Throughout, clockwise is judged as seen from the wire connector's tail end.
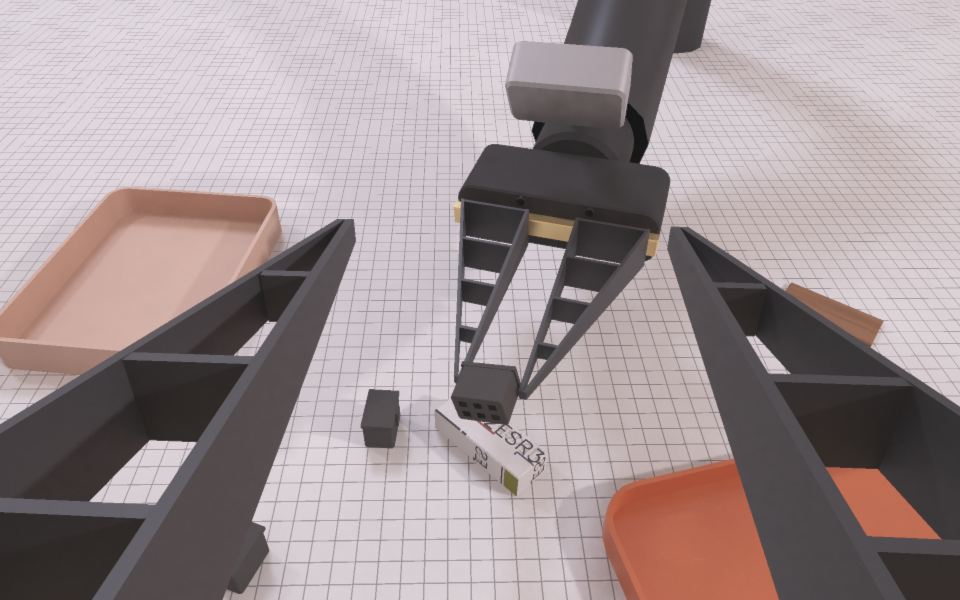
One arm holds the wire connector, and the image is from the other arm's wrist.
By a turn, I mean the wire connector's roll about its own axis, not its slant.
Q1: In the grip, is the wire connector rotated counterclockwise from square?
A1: no
